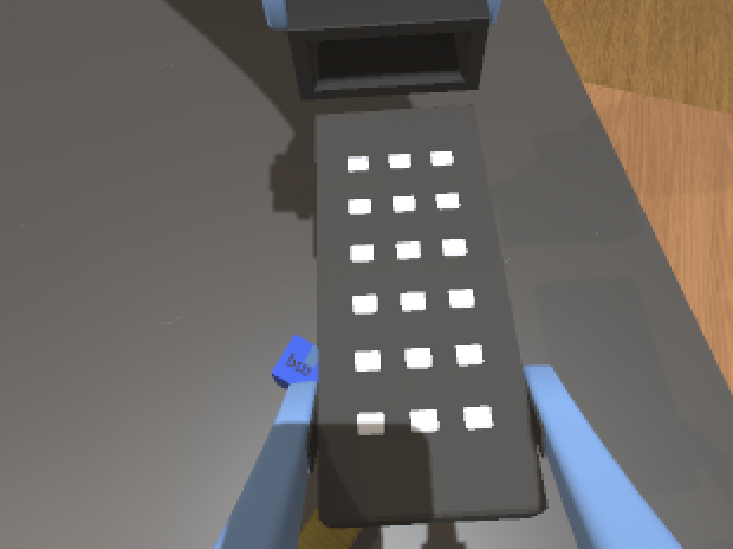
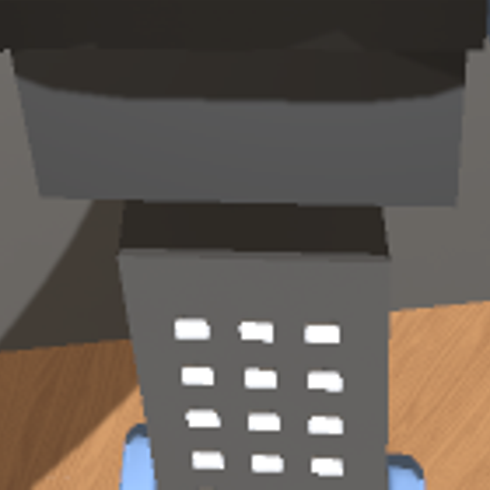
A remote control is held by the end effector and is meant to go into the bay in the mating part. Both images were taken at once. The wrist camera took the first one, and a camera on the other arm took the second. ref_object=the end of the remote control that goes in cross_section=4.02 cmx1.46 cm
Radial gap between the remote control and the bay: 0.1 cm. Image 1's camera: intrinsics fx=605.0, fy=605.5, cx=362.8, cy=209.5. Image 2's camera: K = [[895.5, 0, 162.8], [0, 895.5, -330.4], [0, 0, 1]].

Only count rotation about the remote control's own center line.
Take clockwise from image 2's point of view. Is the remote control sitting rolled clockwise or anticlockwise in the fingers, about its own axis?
Anticlockwise
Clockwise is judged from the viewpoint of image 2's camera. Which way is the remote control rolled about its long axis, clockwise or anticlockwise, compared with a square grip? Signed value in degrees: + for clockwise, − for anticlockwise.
-3
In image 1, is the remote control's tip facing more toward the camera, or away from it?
Away
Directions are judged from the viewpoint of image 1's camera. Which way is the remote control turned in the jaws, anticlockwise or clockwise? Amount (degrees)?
3 degrees clockwise
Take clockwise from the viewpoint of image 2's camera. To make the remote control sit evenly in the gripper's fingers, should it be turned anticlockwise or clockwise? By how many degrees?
3 degrees clockwise
